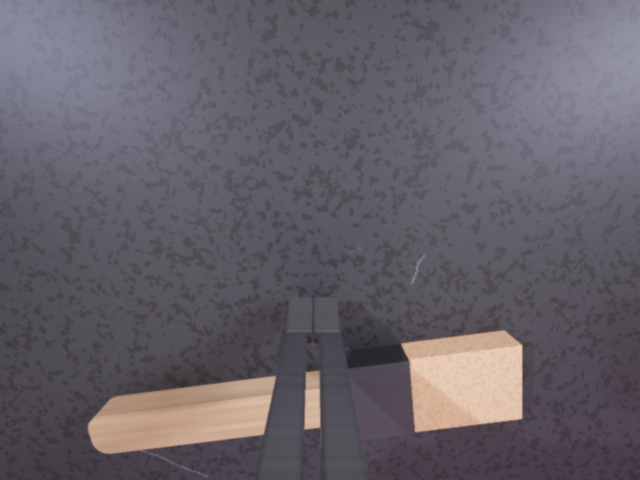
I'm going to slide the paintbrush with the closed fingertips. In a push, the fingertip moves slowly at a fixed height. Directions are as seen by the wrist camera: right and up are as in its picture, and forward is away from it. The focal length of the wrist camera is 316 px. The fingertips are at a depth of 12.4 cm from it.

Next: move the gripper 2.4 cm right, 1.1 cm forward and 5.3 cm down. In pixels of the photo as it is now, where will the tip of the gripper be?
(369, 422)

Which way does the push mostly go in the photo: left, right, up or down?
down

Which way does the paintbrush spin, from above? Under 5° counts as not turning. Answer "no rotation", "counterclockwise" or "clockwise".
clockwise
